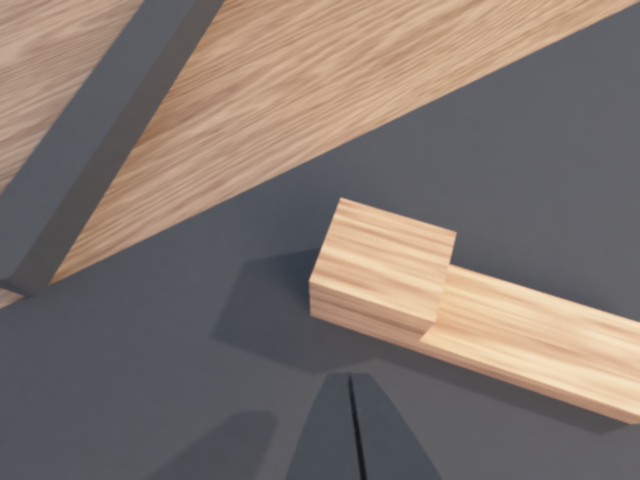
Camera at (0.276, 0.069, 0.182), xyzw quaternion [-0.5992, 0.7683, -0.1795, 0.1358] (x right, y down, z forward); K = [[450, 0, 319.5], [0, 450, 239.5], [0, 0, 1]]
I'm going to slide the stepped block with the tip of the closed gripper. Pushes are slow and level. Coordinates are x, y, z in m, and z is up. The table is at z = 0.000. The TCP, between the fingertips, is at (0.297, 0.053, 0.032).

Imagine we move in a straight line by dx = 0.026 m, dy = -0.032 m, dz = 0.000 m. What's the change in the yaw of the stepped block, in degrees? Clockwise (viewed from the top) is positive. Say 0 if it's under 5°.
10

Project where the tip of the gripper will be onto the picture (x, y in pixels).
(415, 280)

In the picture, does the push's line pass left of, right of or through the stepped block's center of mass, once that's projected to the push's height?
Left of it
